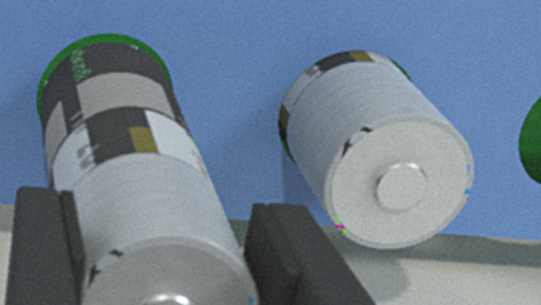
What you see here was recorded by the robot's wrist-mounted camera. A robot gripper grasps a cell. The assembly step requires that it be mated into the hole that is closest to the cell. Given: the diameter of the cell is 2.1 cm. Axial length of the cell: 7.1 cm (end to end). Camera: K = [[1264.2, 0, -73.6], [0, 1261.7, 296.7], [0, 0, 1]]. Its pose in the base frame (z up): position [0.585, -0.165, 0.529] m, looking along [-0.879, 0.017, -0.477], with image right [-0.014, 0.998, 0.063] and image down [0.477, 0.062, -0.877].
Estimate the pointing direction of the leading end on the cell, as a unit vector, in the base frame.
[-1.00, 0.02, 0.00]
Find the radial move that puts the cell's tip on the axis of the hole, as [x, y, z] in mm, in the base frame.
[0.0, 0.0, 0.2]
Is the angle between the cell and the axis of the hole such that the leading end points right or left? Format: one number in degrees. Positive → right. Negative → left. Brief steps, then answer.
Leading end at [105, 105]
50 mm back along its center line: [142, 241]
If it were straight, that would be at [145, 241]
The difference has a component of 2.4 px left
At about 8.11 px/mm, that's 2.4 / 8.11 = 0.3 mm
Its rear end leans asin(0.3 / 50) = 0° that way
Final answer: 0
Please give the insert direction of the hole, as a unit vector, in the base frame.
[-1.00, 0.01, 0.00]
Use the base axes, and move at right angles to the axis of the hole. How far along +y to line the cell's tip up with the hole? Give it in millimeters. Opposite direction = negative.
0.0
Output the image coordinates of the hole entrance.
[104, 99]
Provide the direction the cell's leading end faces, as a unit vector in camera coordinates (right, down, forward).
[0.03, -0.48, 0.88]
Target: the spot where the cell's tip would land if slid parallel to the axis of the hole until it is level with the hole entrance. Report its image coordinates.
[104, 101]
